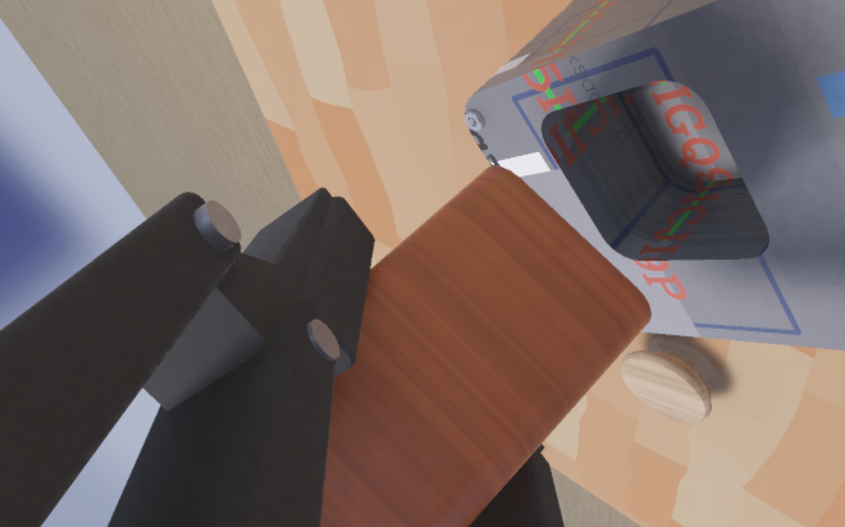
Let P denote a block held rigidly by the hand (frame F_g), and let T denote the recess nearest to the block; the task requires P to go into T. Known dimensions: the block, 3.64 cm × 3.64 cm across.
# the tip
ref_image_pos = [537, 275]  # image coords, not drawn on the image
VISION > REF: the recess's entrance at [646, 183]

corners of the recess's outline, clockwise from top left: [529, 118], [689, 71], [782, 258], [617, 261]
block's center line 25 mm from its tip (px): [444, 367]
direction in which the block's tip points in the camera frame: [0.69, -0.64, 0.35]
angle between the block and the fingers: 51.3 degrees
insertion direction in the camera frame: [0.65, -0.69, 0.33]
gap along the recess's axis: 31.4 mm
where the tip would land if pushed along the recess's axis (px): [632, 168]
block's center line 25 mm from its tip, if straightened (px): [450, 374]

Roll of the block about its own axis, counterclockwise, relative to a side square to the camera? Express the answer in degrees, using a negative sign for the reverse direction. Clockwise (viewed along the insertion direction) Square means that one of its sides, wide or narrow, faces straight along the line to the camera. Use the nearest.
+1.3

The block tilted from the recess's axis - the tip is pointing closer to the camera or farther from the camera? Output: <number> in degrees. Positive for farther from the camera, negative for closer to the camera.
+1.8

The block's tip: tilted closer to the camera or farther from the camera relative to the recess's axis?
farther

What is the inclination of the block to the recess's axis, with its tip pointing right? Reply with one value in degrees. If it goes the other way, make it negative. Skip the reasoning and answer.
+3.3

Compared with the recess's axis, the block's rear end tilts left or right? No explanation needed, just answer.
left

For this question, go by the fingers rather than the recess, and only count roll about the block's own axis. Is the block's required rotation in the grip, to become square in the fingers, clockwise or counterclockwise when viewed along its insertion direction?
Clockwise

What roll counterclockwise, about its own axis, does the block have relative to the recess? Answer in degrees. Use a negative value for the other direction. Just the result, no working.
+29.0

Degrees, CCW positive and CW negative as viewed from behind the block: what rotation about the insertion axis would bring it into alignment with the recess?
-29.0°

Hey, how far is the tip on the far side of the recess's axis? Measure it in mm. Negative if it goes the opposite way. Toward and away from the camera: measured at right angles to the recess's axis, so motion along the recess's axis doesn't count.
-0.9
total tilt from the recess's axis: 3.7 degrees
